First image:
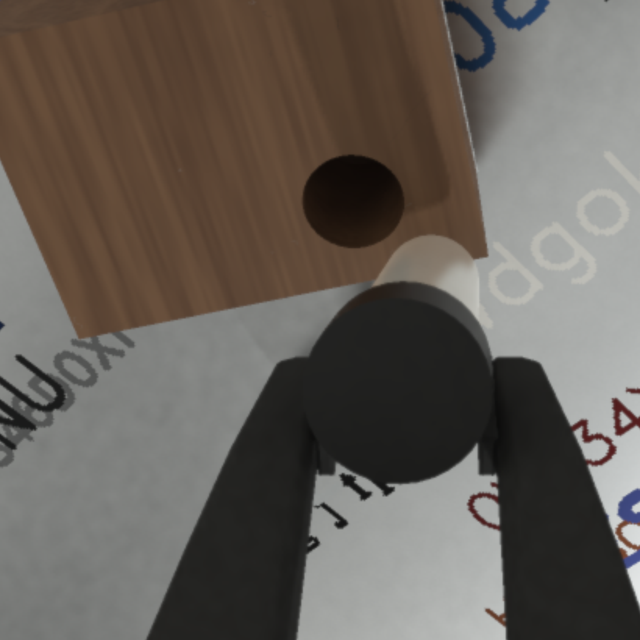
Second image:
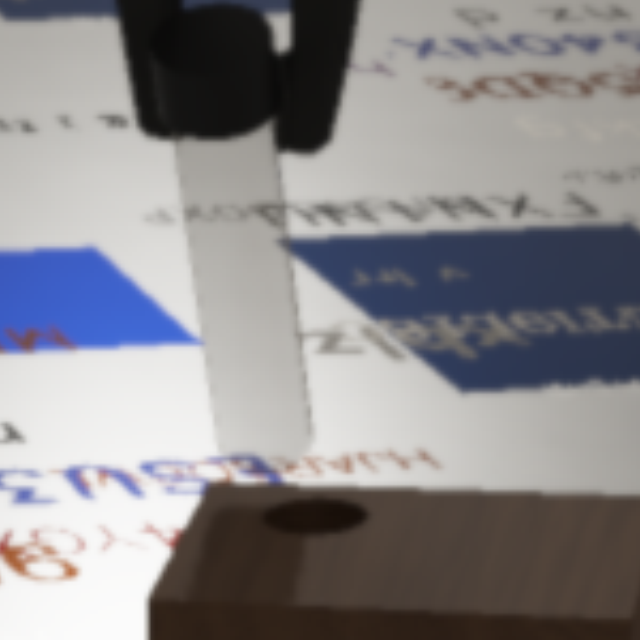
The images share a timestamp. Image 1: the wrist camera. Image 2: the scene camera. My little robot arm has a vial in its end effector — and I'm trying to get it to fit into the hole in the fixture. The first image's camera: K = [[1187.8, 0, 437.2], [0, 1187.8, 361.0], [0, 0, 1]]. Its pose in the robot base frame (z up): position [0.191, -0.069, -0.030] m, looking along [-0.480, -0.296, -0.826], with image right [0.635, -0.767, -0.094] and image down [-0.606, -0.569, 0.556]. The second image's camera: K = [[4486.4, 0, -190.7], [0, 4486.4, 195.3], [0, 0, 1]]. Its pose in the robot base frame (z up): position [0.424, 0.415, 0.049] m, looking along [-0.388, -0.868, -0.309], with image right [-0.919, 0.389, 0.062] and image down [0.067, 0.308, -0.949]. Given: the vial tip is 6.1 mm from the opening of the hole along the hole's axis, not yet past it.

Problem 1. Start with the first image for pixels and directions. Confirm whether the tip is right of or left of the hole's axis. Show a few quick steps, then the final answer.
Tip at (431, 282), hole at (353, 202)
Gap along the axis ≈ 6.1 mm
Pushed straight in, it lands at (430, 263)
Its miss has a component of 77.4 px right
Scale that way ≈ 6.65 px/mm
Offset = 77.4 / 6.65 = 11.6 mm
Answer: right
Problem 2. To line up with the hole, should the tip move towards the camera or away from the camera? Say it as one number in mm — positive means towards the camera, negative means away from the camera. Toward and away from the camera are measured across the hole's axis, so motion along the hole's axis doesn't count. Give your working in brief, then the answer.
The first image: tip at (431, 282), hole at (353, 202)
The second image: tip at (266, 445), hole at (315, 516)
Let g be the gap along the axis, d the offset away from the first image's camera, and s the offset to the right in the first image
s ≈ 11.6 mm
In the first image it looks 10.8 mm out along the axis: 0.42 g + 0.9 d - 0.07 s = 10.8
In the second image it looks 10.5 mm out along the axis: 0.94 g + 0.32 d + 0.14 s = 10.5
Solving: g = 6.0 mm, d = 10.1 mm
Answer: 10.1
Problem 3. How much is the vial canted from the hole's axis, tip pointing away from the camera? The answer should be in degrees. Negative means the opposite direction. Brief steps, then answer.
If it were straight, the vial would be seen about 29° from end-on
It's seen about 8° from end-on
Its tail end leans 29 - 8 = 21° towards the camera, so its tip points away from the camera
Answer: 21
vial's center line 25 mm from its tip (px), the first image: (423, 308)
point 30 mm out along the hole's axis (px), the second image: (308, 315)
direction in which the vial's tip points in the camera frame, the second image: [0.16, 0.79, 0.59]
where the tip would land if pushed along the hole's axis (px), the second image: (267, 484)
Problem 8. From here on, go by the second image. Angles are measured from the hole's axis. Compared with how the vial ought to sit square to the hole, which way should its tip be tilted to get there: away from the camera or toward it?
Toward it
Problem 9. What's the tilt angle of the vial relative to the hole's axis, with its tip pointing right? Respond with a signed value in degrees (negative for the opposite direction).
4
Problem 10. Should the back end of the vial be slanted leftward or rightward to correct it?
It should be slanted rightward.
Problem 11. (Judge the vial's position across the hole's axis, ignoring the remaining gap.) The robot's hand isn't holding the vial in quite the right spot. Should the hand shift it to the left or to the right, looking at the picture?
It should shift it to the right.
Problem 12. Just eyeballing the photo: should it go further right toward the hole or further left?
It should go further right.
